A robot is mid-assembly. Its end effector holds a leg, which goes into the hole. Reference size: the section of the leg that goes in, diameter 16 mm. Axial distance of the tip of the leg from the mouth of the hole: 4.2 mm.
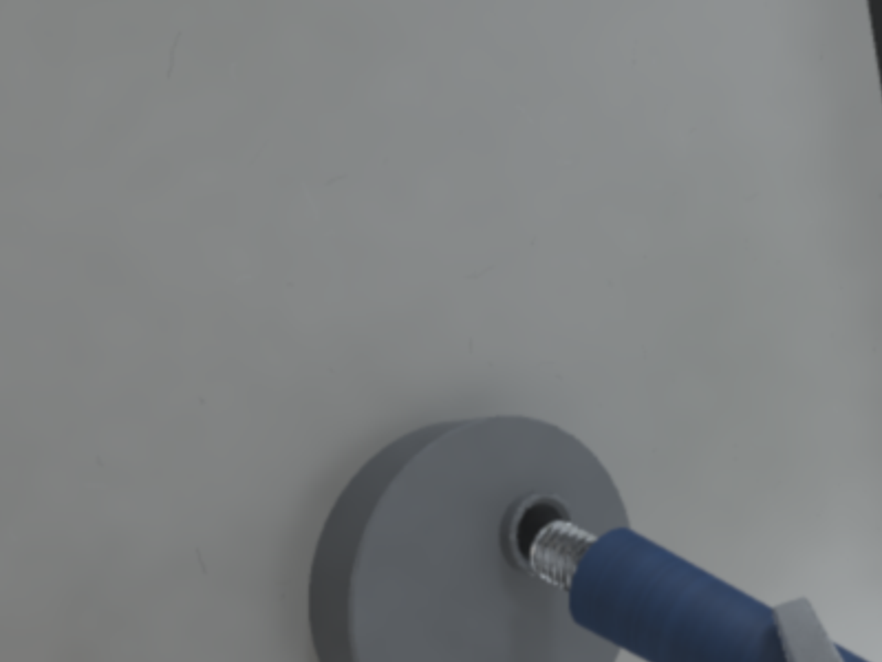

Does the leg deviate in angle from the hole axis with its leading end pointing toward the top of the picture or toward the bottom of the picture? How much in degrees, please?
17° up

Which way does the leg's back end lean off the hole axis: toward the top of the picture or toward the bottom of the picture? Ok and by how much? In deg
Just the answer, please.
17° down

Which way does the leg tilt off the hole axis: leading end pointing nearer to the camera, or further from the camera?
nearer
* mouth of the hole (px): (544, 534)
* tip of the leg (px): (551, 547)
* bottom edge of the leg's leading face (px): (542, 572)
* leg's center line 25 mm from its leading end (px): (620, 585)
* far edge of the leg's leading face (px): (568, 547)
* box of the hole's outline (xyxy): [519, 503, 568, 565]
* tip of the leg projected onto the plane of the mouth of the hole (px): (540, 546)
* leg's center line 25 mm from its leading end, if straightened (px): (618, 555)
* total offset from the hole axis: 3.4 mm
